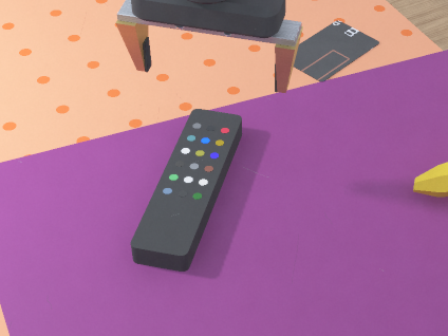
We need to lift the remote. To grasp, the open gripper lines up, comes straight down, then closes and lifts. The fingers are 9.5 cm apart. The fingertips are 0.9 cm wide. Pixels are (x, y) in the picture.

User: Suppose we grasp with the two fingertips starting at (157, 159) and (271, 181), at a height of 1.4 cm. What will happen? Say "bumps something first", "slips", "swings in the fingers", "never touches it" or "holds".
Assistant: holds
